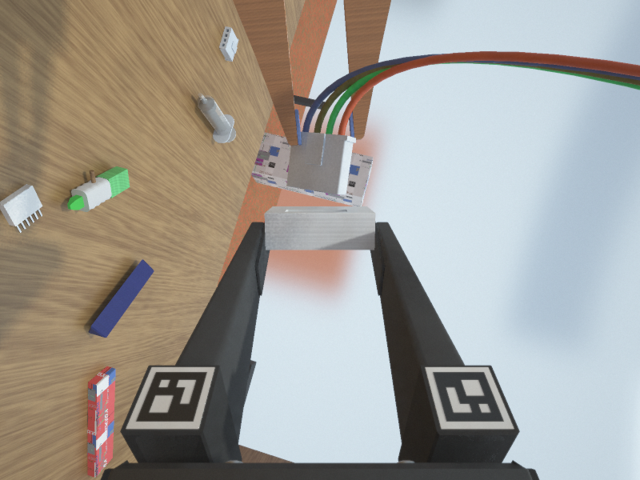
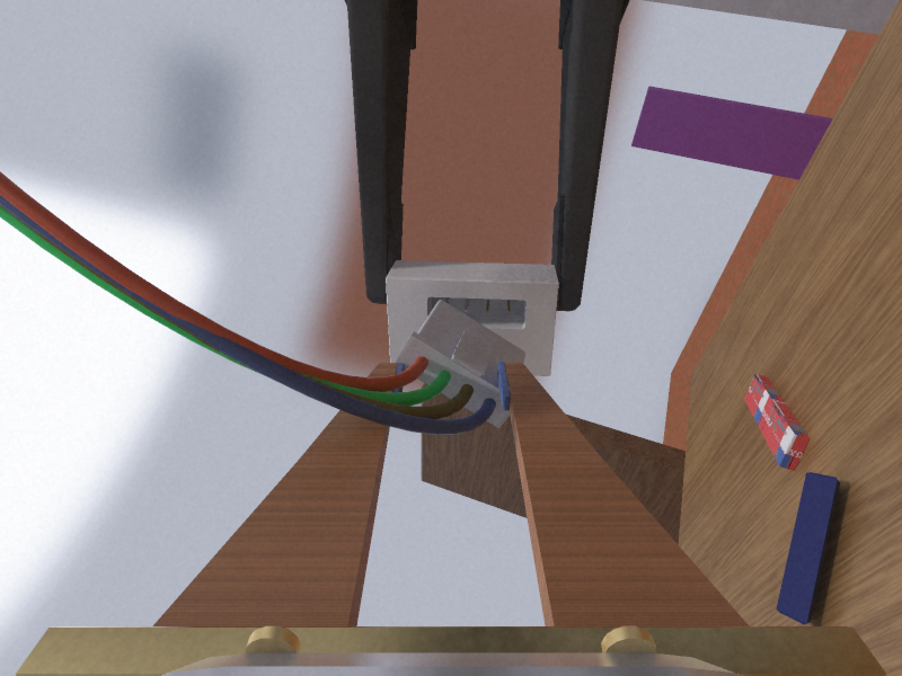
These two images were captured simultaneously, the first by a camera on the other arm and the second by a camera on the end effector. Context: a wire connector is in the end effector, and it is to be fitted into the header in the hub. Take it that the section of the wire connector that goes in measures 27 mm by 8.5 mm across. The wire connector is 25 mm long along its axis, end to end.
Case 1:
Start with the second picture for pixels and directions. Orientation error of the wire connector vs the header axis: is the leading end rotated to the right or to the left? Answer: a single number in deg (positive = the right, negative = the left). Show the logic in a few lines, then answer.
Leading end at (475, 337)
20 mm back along its center line: (460, 373)
If it were straight, that would be at (471, 374)
The difference has a component of 11.0 px to the left
At about 4.28 px/mm, that's 11.0 / 4.28 = 2.6 mm
Its back end leans asin(2.6 / 20) = 7° that way, so its leading end points to the right
Answer: 7
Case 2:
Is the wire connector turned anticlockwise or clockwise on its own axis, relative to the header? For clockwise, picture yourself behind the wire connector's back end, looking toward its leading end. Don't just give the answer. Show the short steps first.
Across its leading end, its midline runs from (432, 310) to (518, 363)
Matched to the header, that would run from (426, 332) to (526, 342)
So it's rolled about 29° clockwise
Answer: Clockwise
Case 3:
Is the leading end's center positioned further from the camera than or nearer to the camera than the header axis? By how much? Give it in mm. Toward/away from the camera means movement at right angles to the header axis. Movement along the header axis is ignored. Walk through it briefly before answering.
The second picture: leading end at (475, 337), header at (476, 313)
The first picture: leading end at (315, 190), header at (316, 210)
Let g be the gap along the axis, d the offset away from the second picture's camera, and s the offset to the right in the second picture
s ≈ 0.6 mm
In the second picture it looks 6.3 mm out along the axis: 0.4 g + 0.92 d = 6.3
In the first picture it looks 9.0 mm out along the axis: 0.99 g + 0.11 d + 0.01 s = 9.0
Solving: g = 8.7 mm, d = 3.0 mm
Answer: 3.0 mm further
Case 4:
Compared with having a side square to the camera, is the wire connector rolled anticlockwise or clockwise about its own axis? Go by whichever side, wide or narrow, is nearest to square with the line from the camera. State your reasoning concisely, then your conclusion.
Across its leading end, its midline runs from (432, 310) to (518, 363)
Square to the camera, that would run from (429, 317) to (522, 357)
So it's rolled about 10° clockwise
Answer: Clockwise
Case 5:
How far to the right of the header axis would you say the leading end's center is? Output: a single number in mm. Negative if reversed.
0.6
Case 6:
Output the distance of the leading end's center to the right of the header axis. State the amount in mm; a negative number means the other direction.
0.6
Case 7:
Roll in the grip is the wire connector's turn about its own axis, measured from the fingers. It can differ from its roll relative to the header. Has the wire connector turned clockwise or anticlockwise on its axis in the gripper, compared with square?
Clockwise
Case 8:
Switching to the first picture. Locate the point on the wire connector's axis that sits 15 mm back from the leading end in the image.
(319, 156)
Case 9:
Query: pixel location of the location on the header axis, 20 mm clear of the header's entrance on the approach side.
(316, 164)
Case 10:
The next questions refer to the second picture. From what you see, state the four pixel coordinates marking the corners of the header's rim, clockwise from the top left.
(427, 296), (526, 300), (524, 329), (427, 325)
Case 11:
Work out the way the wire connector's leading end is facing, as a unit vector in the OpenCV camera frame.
[0.22, -0.42, 0.88]
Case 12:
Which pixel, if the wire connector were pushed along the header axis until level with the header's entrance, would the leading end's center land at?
(477, 323)
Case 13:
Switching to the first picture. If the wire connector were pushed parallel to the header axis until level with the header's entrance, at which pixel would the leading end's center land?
(315, 209)
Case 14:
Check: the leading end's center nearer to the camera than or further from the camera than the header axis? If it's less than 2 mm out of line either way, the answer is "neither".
Further
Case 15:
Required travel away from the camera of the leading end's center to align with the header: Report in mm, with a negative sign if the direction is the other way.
-3.2
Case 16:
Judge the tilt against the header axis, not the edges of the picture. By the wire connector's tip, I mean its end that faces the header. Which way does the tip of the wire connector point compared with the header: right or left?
Left
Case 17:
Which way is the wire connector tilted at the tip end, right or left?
Left
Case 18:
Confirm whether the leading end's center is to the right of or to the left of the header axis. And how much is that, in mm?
0.3 mm left
